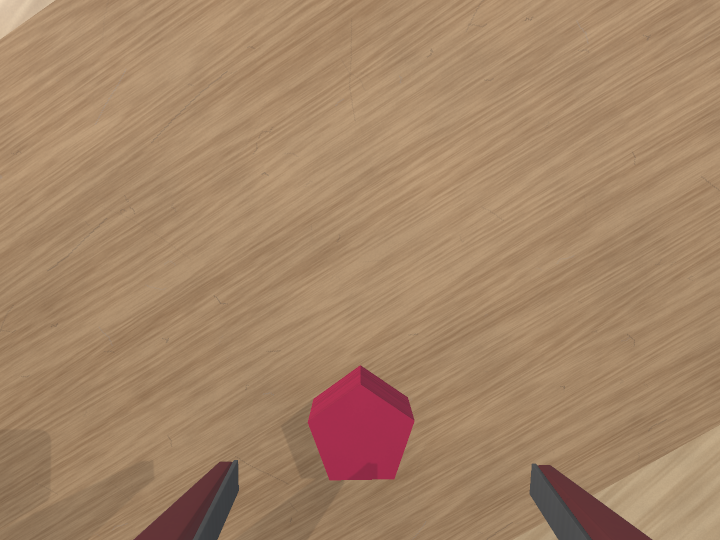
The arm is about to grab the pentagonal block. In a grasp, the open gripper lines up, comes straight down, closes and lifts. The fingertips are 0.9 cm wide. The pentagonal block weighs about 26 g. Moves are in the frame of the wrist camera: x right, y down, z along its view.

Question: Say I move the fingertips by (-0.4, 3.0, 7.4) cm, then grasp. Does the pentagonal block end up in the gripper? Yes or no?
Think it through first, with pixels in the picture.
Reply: Open fingertips: (280, 455) and (448, 457)
Their height above the table: 1.2 cm
Way in: clear.
The fingers overlap it by 1.0 cm from their tips.
Width at the pads: 3.2 cm
Once gripped, the pads press on it about 20° from head-on.
Weight: about 26 g
Center of mass: (361, 424), 1.6 cm horizontally from the middle of where it's gripped
The pads can hold that.
Answer: Yes
